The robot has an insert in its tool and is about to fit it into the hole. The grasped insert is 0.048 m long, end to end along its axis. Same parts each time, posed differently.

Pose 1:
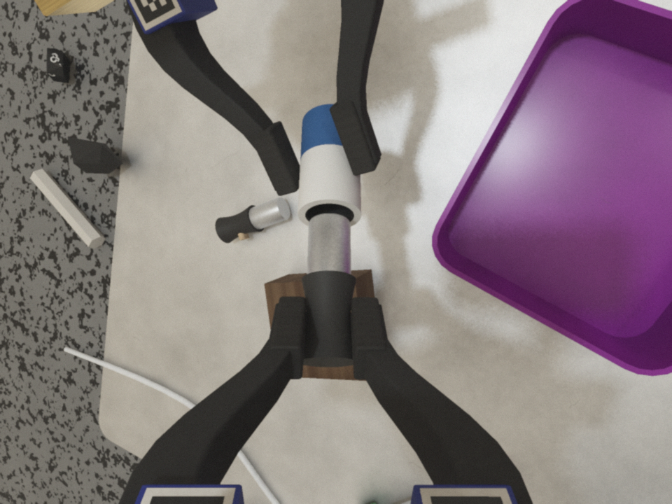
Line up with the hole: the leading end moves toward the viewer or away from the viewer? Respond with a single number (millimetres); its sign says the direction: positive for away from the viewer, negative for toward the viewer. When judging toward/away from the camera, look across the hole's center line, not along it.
0
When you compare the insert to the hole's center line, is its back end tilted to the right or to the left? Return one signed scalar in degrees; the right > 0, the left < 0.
0
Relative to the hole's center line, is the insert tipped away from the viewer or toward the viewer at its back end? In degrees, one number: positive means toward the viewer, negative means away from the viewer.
0
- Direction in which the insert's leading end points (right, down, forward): [0.00, -0.91, 0.41]

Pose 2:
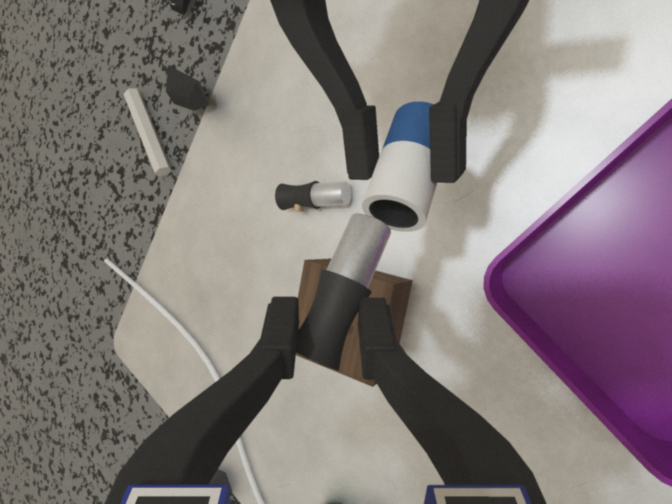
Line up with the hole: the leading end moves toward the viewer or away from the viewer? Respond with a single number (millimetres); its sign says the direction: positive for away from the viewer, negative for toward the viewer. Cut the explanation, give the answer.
1
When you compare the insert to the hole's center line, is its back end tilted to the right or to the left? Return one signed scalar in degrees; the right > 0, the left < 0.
-5
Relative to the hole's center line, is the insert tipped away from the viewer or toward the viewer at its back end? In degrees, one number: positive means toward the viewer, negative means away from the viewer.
-11
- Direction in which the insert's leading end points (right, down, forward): [0.40, -0.89, 0.20]

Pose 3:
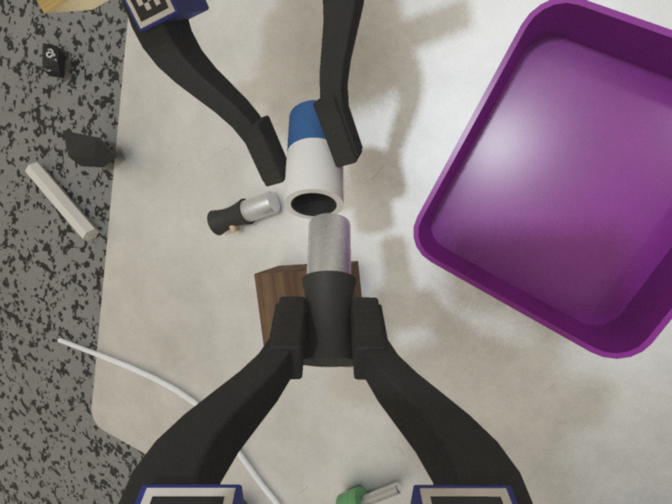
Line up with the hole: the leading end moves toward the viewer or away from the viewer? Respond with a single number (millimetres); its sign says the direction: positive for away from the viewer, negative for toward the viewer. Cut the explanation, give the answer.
7
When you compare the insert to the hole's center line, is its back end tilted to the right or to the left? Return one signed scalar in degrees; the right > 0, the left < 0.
0
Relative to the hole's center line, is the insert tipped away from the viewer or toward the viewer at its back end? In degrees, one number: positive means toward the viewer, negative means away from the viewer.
0
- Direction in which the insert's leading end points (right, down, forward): [0.00, -0.91, 0.41]

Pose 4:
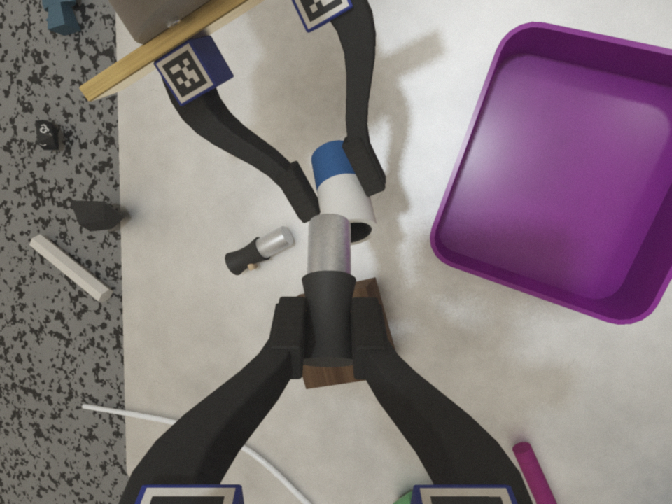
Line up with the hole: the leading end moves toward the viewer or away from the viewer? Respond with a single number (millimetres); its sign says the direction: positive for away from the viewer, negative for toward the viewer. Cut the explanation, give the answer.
27
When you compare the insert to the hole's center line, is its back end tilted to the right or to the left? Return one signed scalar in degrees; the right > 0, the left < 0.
-10
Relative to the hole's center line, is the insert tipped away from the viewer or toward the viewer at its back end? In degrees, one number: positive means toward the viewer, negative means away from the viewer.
-2
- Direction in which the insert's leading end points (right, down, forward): [0.00, -0.91, 0.41]

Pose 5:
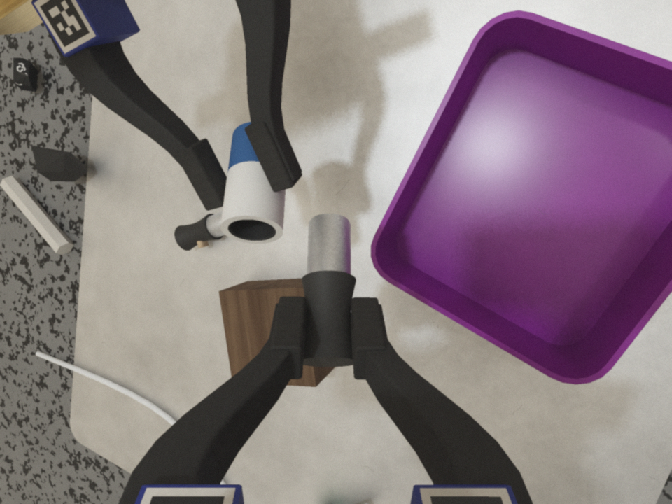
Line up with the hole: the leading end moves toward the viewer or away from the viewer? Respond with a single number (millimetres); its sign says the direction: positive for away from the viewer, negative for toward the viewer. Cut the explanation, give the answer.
10
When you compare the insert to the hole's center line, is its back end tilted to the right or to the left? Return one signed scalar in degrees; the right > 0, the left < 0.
0
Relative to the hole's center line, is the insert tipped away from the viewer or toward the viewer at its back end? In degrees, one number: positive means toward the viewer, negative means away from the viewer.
0
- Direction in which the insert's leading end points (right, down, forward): [0.00, -0.91, 0.41]

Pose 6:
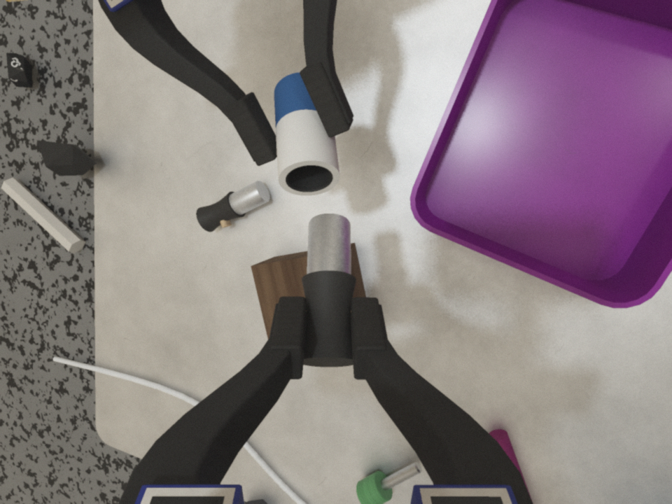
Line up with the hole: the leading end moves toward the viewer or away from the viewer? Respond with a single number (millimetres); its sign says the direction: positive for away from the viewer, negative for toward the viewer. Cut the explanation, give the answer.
-1
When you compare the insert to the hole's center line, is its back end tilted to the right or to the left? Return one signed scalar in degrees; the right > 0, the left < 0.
-6
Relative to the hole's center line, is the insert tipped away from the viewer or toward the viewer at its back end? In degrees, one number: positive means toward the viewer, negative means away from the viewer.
0
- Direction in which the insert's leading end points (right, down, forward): [0.00, -0.91, 0.41]

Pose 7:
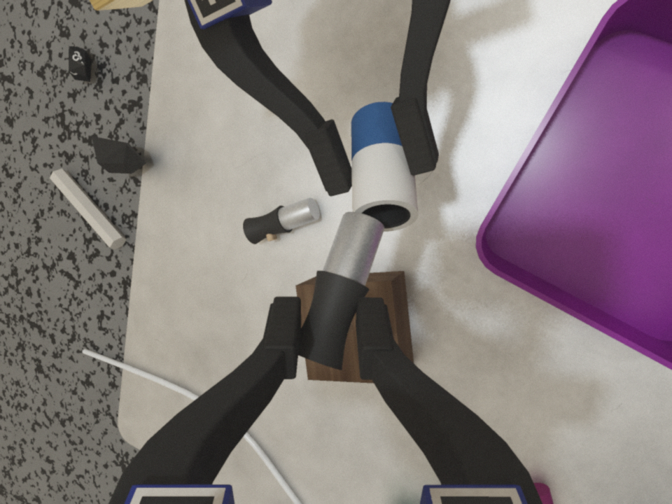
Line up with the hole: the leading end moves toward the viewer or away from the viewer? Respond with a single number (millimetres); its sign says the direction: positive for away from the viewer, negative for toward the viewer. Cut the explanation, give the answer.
3
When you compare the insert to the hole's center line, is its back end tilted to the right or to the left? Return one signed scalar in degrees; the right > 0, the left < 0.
-21
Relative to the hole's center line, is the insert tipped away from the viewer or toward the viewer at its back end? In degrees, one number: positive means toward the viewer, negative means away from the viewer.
-10
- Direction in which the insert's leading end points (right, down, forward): [0.34, -0.92, 0.20]

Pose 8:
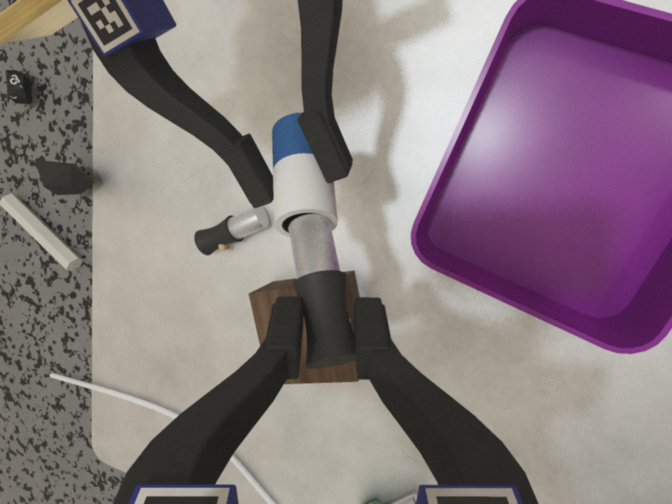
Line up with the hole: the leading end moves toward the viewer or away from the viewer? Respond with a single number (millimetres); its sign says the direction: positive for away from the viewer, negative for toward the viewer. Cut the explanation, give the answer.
2
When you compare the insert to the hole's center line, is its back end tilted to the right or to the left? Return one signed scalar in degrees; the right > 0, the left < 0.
6
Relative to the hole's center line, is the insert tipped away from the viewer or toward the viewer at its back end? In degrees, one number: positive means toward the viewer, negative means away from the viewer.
0
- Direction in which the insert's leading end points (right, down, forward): [-0.19, -0.90, 0.39]
